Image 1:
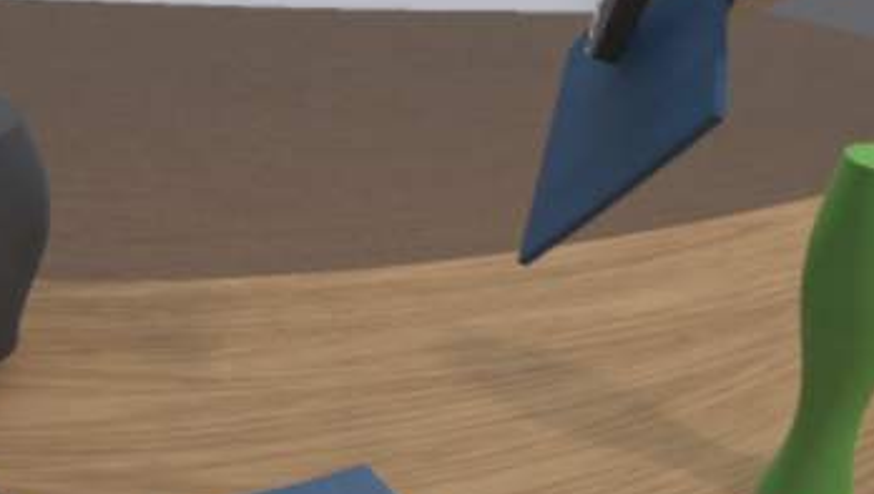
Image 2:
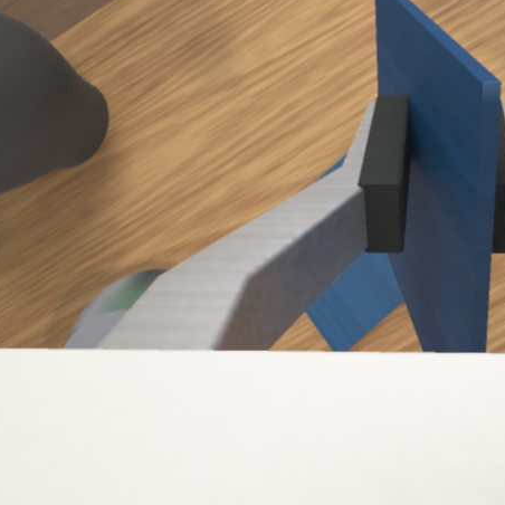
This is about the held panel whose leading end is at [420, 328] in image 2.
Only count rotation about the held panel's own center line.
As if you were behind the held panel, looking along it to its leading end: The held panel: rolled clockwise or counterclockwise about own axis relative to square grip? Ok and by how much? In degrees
counterclockwise, 17°

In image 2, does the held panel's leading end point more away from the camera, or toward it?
away

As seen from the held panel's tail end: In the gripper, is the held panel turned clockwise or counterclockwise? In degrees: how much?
counterclockwise, 17°

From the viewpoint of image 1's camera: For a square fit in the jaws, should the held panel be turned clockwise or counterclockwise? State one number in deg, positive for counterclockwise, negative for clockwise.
17
